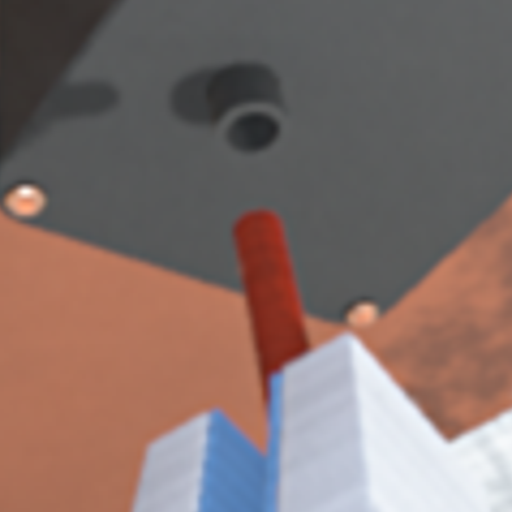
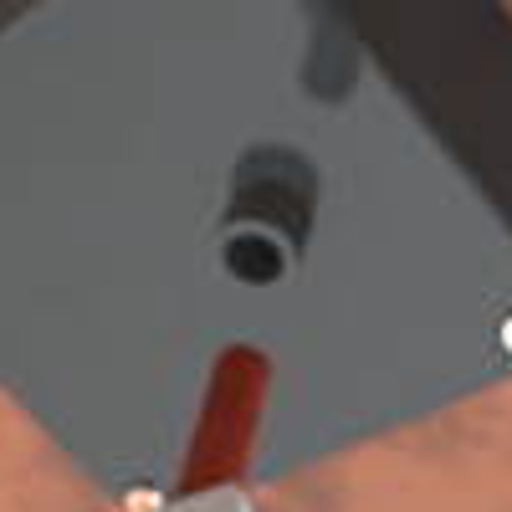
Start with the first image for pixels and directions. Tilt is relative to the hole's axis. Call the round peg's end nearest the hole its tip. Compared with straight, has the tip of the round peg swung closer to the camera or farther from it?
farther

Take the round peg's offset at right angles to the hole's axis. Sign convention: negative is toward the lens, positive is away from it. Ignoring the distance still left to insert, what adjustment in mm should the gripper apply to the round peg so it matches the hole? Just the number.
3.3

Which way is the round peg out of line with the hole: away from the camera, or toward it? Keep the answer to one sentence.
It is out of line toward the camera.

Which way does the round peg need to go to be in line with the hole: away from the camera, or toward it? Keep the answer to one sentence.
It needs to go away from the camera.

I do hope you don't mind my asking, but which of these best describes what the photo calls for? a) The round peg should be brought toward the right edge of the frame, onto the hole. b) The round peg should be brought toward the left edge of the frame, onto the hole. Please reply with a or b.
a

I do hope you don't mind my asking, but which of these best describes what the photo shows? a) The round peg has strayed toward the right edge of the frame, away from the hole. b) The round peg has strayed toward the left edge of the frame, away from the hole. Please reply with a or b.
b
